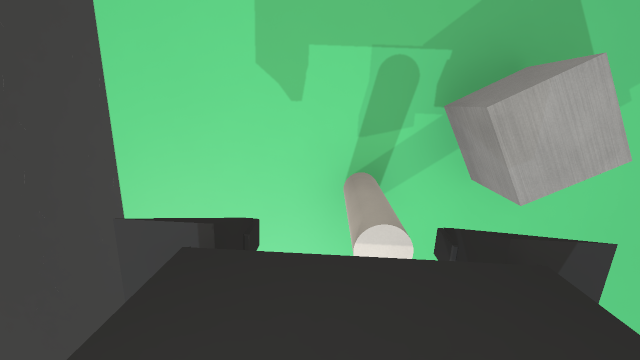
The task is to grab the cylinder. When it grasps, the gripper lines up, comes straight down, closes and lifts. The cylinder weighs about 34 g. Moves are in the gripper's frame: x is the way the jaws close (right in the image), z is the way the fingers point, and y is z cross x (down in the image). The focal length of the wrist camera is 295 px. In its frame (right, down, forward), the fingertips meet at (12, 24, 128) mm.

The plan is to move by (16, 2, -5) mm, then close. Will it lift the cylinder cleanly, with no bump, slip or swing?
Yes.

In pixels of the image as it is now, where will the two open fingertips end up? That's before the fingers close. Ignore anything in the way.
(295, 242) and (477, 251)

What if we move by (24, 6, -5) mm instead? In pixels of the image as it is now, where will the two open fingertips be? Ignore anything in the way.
(312, 252) and (494, 262)

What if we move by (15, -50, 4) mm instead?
(296, 116) and (485, 124)
